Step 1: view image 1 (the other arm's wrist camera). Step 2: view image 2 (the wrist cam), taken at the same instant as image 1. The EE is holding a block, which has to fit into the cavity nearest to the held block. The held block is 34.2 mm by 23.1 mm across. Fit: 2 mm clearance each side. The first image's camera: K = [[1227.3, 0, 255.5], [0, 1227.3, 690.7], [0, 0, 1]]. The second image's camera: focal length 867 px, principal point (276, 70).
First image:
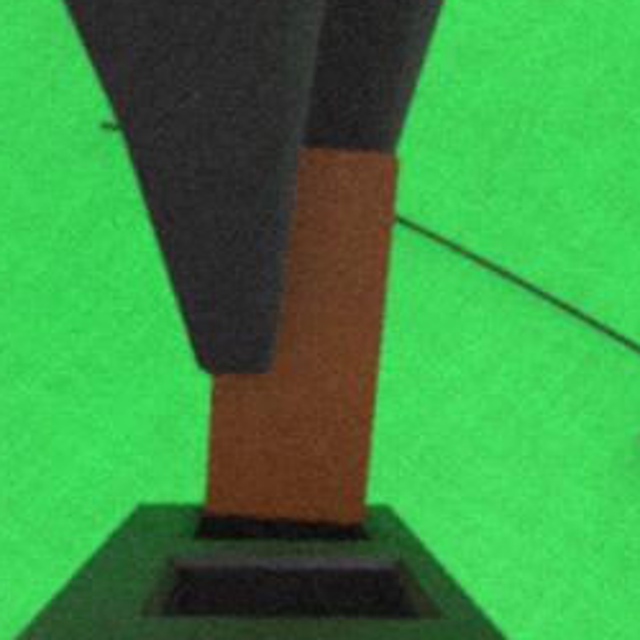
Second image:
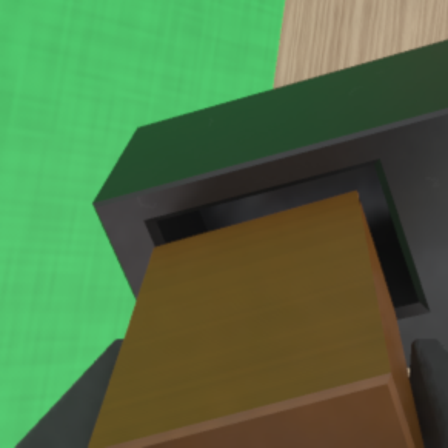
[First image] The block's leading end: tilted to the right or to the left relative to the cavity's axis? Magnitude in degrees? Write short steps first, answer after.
Leading end at (284, 497)
30 mm back along its center line: (300, 298)
If it were straight, that would be at (287, 297)
The difference has a component of 12.3 px to the right
At about 6.67 px/mm, that's 12.3 / 6.67 = 1.8 mm
Its rear end leans asin(1.8 / 30) = 3° that way, so its leading end points to the left
Answer: 3° left

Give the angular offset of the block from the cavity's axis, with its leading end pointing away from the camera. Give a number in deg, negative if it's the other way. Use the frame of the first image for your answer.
6

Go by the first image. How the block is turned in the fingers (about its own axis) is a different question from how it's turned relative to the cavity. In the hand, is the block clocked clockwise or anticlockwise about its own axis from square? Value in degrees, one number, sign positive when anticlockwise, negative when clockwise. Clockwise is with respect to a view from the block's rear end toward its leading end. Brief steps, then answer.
Across its leading end, its midline runs from (215, 492) to (353, 502)
Square in the fingers, that would run from (220, 488) to (351, 506)
So it's rolled about 17° anticlockwise
Answer: 17

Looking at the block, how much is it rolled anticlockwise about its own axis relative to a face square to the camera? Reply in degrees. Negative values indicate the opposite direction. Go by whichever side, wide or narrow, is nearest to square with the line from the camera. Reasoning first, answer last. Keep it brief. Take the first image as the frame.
Across its leading end, its midline runs from (215, 492) to (353, 502)
Square to the camera, that would run from (215, 492) to (353, 502)
So it's rolled about 0°
Answer: 0

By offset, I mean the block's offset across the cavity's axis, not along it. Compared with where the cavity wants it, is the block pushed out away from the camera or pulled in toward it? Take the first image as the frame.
Pushed out

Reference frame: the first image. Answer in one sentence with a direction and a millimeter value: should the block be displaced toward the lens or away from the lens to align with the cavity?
It should be displaced 1.6 mm toward the lens.
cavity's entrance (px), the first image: (281, 522)
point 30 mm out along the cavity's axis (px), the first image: (284, 323)
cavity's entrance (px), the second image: (287, 266)
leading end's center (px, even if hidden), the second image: (275, 279)
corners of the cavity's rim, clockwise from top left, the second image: (154, 225), (373, 168), (420, 307), (209, 354)
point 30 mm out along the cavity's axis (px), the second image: (269, 389)
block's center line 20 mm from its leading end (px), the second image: (273, 349)
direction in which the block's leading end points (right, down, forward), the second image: [0.02, -0.26, 0.96]
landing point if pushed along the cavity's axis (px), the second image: (277, 266)
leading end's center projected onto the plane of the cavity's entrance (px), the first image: (284, 521)

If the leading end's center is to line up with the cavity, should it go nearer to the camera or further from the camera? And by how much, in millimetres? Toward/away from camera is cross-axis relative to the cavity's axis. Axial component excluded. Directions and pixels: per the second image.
0.3 mm nearer

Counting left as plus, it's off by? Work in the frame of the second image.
1.6 mm

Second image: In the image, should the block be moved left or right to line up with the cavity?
Right

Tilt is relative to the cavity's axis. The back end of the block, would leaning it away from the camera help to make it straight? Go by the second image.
Yes

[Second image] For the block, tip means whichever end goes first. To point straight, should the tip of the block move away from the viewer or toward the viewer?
toward
